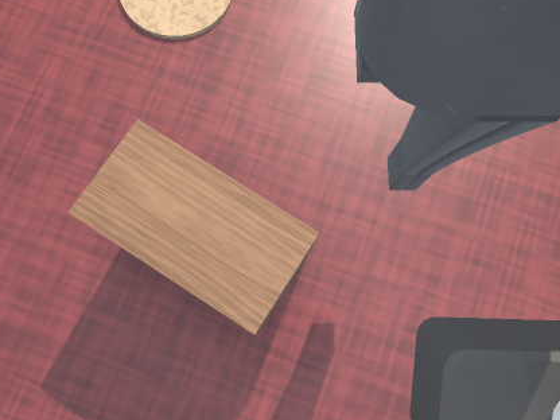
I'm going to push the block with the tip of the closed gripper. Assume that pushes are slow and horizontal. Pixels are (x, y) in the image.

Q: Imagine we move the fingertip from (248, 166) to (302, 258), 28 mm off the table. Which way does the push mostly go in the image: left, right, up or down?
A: down

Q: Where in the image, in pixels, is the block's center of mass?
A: (206, 238)

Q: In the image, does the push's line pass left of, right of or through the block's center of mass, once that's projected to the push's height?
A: Right of it

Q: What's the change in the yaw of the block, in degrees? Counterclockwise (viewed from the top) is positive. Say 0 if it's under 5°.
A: -16
